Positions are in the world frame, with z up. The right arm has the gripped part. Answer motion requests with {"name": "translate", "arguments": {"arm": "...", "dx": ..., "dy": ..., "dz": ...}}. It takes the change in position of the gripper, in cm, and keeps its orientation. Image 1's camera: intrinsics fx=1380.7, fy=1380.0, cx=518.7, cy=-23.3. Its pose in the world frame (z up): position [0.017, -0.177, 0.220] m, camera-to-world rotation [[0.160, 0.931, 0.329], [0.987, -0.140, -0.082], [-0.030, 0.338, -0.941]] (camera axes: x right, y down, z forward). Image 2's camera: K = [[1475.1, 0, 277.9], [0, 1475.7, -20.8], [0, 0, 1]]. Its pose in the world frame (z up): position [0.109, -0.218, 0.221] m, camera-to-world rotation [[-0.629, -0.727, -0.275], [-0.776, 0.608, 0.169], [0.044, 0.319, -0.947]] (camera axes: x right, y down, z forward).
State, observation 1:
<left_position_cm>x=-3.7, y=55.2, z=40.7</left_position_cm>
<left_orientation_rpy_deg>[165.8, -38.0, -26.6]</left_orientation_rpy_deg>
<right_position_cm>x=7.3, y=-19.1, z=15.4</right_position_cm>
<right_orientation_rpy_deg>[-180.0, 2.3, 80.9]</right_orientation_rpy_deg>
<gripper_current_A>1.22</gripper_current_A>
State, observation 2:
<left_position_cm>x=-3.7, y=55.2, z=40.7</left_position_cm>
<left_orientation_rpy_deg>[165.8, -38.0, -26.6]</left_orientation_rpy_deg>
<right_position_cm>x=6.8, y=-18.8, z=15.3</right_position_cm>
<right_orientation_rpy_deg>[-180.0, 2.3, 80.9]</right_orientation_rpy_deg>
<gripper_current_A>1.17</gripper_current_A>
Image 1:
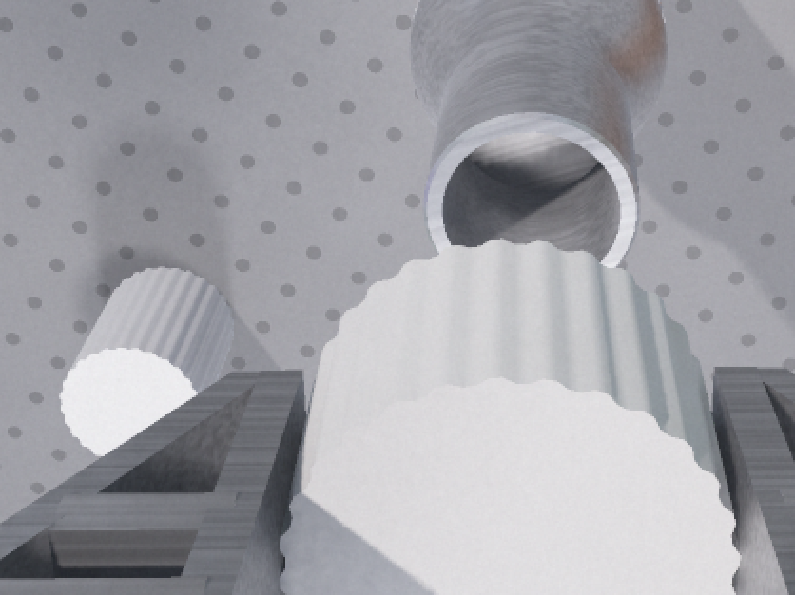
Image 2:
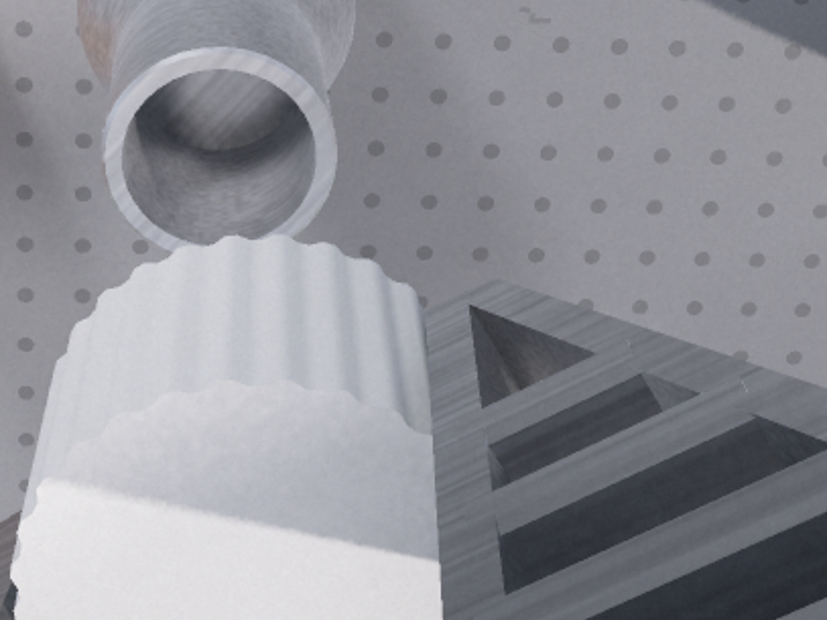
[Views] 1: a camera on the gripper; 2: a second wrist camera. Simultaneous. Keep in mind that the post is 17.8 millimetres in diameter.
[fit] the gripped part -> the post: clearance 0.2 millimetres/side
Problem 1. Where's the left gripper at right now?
x=-3.7, y=55.2, z=40.7

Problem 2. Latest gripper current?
1.17 A

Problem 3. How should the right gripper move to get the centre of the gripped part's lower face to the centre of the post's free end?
{"name": "translate", "arguments": {"arm": "right", "dx": 0.3, "dy": 0.0, "dz": -2.9}}
